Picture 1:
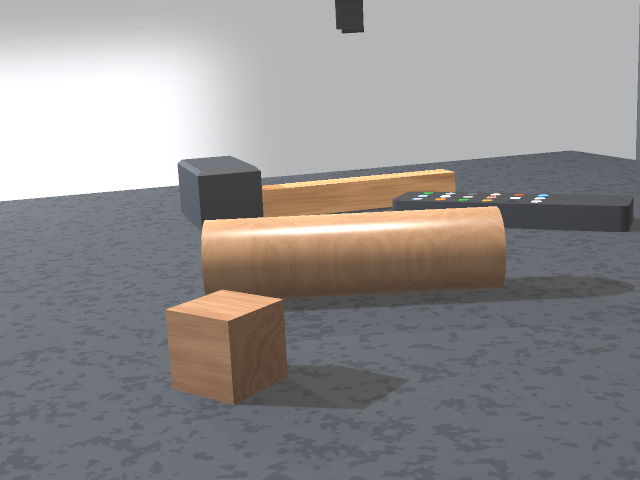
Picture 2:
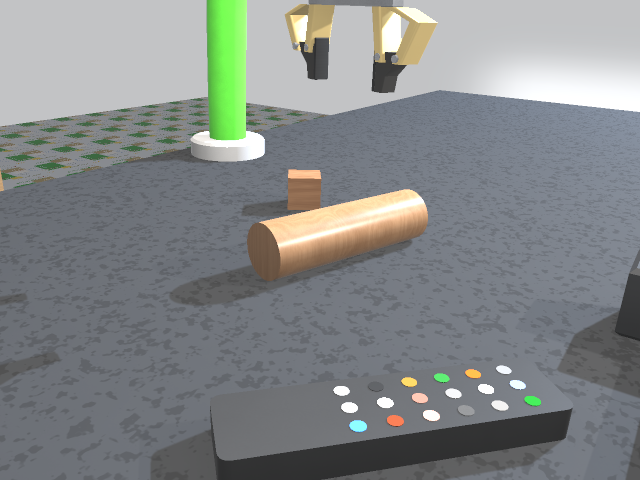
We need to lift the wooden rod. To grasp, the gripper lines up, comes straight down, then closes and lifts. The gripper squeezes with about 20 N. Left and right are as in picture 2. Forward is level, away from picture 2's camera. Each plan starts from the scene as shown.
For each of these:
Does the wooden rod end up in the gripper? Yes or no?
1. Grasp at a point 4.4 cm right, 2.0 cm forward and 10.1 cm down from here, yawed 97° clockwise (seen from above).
No
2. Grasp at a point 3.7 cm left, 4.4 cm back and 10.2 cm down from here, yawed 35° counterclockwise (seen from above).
No
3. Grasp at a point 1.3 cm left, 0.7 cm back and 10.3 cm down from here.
Yes
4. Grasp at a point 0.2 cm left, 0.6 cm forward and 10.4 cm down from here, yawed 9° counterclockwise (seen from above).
Yes
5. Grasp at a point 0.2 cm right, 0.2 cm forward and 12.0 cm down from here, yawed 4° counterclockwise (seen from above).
Yes
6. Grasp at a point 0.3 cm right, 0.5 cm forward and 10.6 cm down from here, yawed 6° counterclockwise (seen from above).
Yes
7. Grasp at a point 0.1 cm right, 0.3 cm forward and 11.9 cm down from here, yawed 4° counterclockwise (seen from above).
Yes
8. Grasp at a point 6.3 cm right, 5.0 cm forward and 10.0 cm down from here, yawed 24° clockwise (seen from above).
No
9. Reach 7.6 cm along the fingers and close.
No
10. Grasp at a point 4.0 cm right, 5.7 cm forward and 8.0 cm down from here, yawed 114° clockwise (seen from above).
No
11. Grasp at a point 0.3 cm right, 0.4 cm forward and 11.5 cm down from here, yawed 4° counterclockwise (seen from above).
Yes
